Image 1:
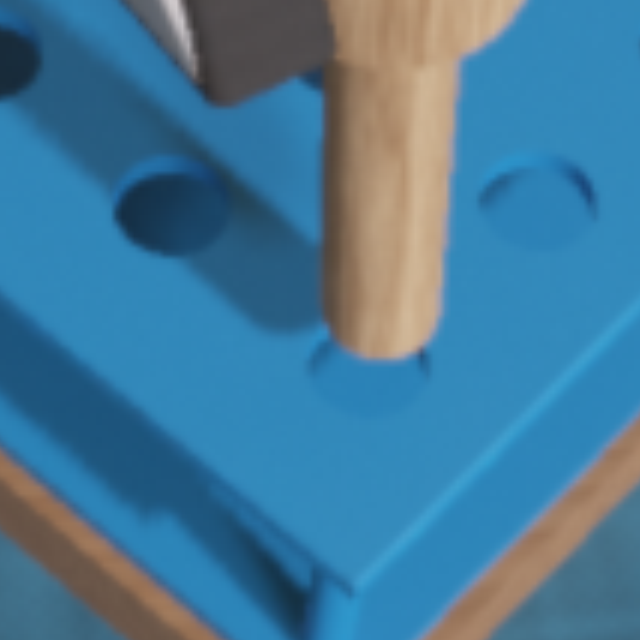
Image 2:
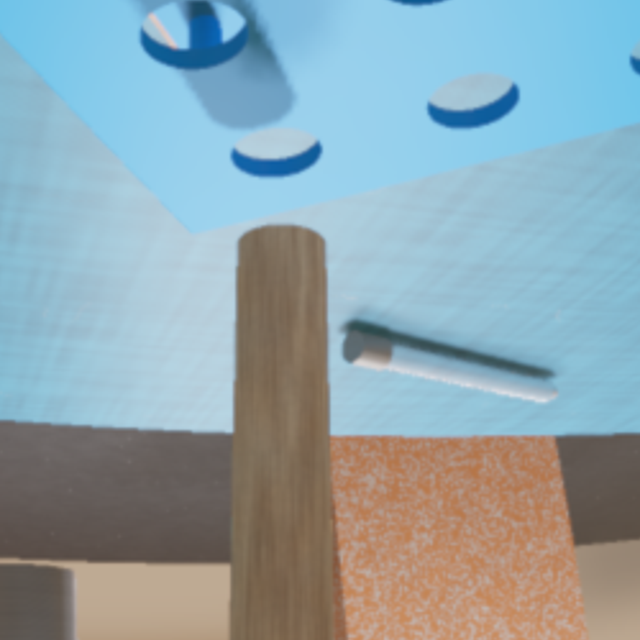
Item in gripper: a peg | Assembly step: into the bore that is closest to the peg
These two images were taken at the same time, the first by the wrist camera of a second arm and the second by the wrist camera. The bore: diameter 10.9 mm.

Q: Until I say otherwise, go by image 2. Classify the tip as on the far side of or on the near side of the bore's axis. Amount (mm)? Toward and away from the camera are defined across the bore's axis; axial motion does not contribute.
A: far side, 1 mm
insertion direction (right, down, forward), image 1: [-0.06, 0.42, 0.90]
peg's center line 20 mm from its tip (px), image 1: (385, 187)
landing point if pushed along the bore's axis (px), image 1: (368, 373)
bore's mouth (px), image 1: (367, 364)
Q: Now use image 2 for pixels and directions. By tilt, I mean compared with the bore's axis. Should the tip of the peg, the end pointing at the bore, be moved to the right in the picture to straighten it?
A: No
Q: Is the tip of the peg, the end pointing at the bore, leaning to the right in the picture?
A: Yes
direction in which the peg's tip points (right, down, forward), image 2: [0.00, -0.85, 0.52]
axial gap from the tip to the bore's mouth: 12 mm
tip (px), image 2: (281, 245)
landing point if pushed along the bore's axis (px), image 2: (273, 157)
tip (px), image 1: (380, 307)
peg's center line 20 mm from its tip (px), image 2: (281, 415)
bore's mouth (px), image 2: (276, 153)
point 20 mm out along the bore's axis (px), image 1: (387, 247)
